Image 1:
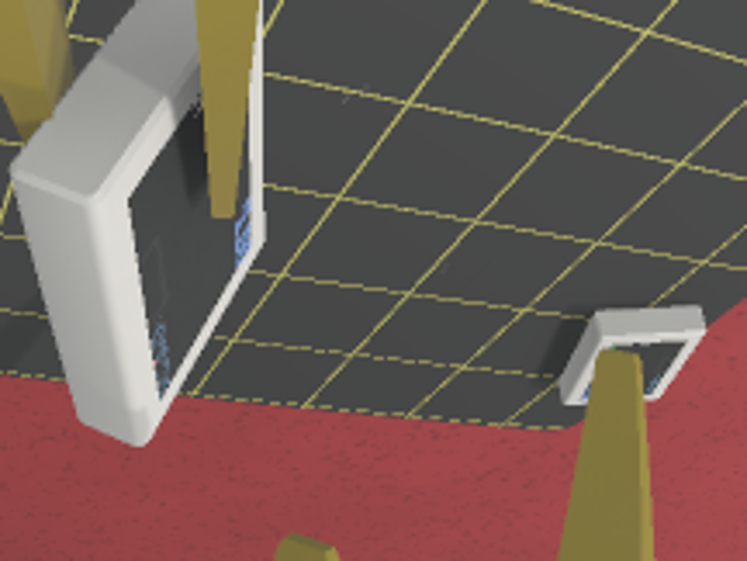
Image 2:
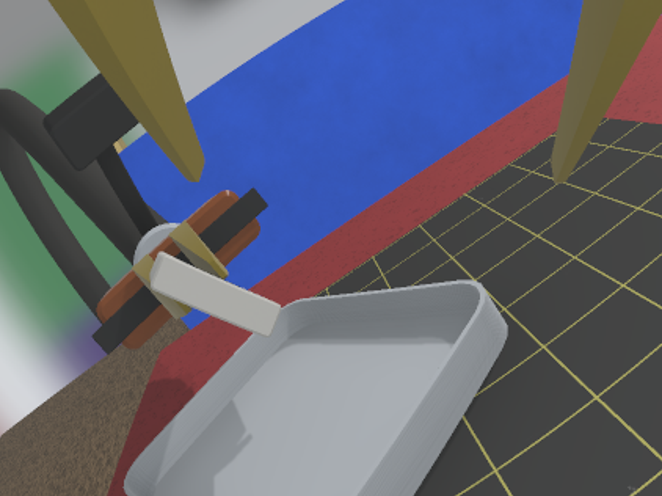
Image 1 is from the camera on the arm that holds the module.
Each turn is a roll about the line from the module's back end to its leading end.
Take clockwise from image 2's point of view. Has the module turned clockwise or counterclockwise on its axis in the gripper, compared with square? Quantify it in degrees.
Counterclockwise, 25°
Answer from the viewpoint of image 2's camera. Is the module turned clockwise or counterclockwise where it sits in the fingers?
Counterclockwise
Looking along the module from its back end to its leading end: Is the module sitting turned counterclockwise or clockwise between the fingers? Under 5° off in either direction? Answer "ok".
Clockwise
